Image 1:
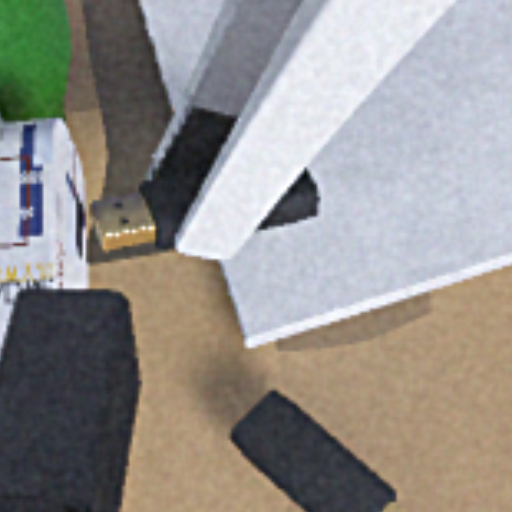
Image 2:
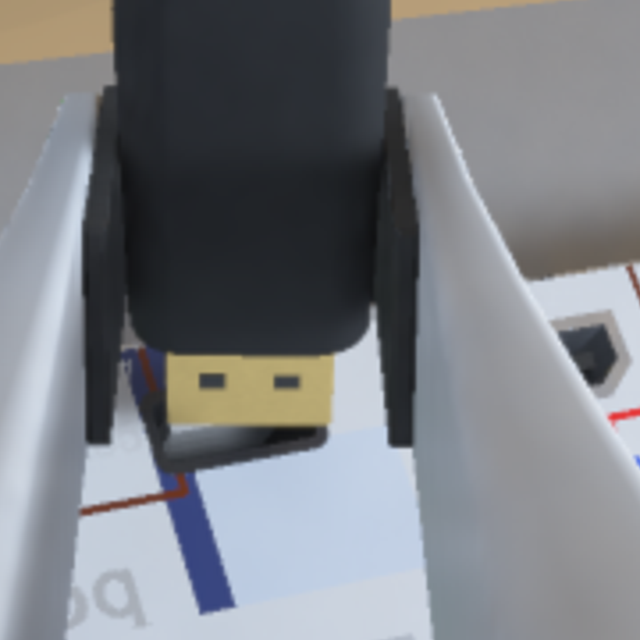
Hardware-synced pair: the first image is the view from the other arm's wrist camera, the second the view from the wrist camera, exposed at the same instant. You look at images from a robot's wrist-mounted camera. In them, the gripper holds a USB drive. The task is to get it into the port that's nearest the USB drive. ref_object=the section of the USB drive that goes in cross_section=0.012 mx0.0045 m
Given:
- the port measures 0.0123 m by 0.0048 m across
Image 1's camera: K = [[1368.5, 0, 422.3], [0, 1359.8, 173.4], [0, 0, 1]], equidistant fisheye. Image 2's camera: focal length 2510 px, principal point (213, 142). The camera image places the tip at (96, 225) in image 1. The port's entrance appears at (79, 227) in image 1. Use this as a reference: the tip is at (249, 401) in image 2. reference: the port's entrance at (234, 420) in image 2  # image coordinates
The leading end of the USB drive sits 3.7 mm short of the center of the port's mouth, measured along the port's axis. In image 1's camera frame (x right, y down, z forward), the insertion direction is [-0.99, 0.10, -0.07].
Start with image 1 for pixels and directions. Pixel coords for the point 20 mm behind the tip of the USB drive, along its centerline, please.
(183, 209)
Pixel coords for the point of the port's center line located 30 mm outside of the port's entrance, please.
(215, 213)
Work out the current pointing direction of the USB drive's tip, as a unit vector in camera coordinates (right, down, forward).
[-0.90, 0.18, -0.39]
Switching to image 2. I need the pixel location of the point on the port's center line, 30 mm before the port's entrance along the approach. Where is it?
(373, 238)
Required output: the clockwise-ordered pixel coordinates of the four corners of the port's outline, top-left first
(149, 404), (299, 378), (318, 436), (168, 464)
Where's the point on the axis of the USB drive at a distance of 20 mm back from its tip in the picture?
(250, 231)
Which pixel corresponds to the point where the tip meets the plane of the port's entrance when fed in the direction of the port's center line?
(234, 420)
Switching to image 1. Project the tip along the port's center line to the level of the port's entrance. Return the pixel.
(79, 227)
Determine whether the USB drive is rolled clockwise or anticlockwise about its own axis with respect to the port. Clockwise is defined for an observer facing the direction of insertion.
Clockwise
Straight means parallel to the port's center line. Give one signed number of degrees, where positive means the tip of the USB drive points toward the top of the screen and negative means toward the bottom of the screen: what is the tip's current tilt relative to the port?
-5
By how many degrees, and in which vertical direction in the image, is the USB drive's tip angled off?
5° down
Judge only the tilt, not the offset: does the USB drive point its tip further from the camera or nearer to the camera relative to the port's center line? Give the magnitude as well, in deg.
19 deg nearer
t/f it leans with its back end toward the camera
false
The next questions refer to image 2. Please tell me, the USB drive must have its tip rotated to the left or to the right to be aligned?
To the left.
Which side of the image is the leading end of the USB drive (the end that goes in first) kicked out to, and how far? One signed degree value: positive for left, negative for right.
-17°
